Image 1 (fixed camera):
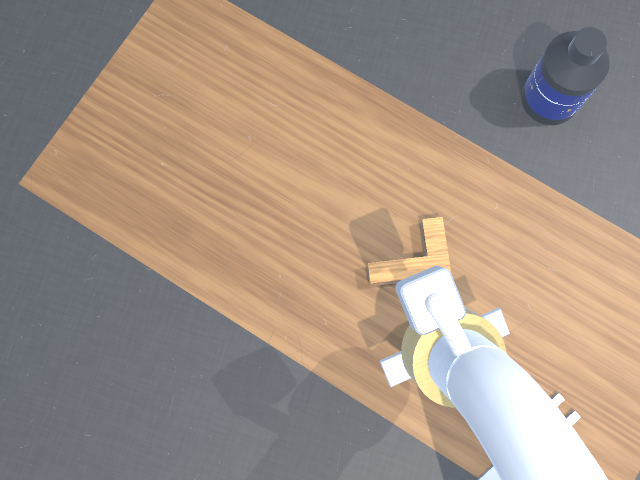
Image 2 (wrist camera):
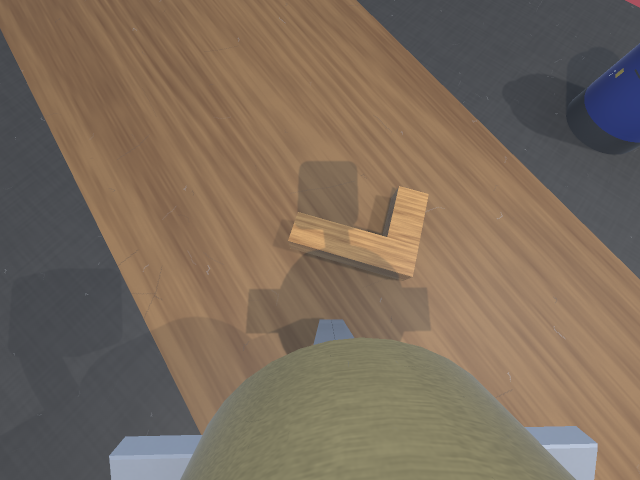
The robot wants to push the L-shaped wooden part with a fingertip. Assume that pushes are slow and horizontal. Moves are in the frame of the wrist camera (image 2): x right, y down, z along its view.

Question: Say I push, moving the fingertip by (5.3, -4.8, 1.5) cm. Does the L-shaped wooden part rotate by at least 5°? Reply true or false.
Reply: true
